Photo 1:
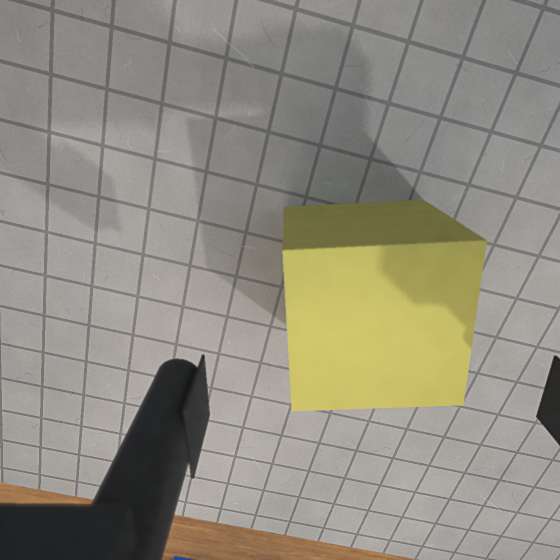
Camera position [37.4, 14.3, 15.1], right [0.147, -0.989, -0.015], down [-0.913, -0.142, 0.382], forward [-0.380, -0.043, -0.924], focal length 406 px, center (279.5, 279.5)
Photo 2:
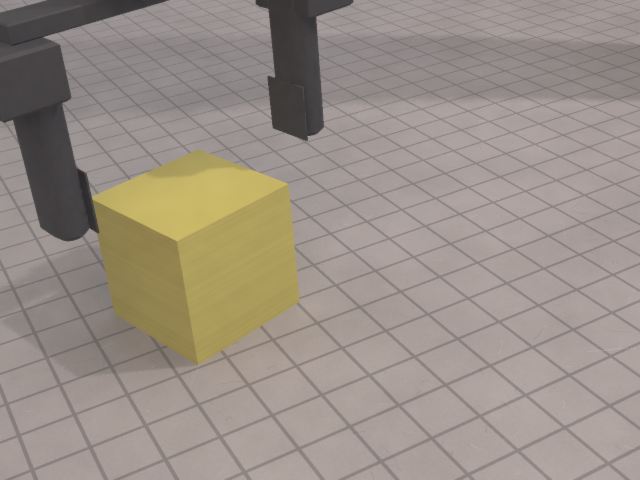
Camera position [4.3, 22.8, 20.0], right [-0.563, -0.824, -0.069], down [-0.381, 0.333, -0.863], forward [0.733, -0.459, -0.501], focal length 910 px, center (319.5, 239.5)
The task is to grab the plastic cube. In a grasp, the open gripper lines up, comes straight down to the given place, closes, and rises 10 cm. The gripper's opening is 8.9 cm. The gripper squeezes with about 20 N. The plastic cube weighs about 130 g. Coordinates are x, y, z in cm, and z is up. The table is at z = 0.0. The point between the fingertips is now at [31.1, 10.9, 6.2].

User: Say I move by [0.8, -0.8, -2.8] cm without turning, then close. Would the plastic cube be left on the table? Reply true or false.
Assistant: false

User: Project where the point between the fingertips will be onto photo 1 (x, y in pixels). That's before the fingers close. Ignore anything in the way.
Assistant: [387, 316]

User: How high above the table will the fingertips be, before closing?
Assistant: 3.4 cm

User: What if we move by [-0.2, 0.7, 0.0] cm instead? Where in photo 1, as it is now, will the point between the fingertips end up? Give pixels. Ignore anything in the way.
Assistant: [348, 390]

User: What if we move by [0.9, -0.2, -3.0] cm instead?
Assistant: [368, 307]

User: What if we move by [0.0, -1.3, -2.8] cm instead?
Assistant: [395, 337]

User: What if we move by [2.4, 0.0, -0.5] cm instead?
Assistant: [393, 299]

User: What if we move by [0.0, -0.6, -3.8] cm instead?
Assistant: [369, 320]

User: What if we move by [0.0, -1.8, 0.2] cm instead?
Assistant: [443, 399]

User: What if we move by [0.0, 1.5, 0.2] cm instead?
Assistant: [321, 383]

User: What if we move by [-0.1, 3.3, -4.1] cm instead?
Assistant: [261, 305]
